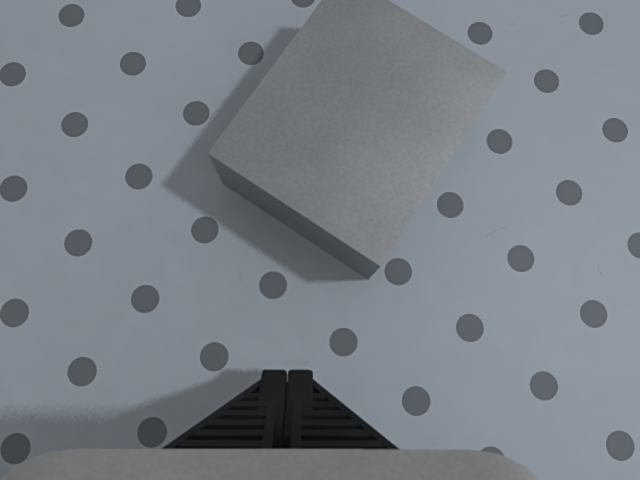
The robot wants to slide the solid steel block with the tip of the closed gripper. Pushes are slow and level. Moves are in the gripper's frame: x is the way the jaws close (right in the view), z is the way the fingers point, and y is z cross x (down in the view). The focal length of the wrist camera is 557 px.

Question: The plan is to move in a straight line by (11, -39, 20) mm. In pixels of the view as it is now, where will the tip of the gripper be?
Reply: (333, 201)

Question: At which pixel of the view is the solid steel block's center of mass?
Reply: (355, 131)

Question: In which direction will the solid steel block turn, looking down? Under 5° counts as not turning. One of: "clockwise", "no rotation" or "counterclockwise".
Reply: no rotation

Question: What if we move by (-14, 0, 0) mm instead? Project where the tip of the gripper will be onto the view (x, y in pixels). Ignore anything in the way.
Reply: (227, 381)

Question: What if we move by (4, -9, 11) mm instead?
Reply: (305, 325)
